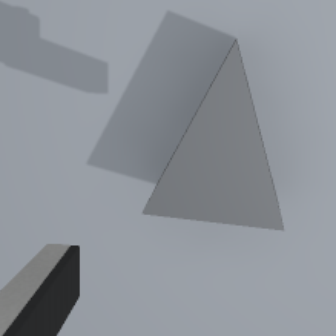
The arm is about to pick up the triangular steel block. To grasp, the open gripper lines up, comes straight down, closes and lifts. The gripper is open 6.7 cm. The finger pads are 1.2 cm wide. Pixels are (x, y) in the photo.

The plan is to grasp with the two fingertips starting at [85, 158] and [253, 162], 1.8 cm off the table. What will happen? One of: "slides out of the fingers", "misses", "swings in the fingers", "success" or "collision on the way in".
collision on the way in
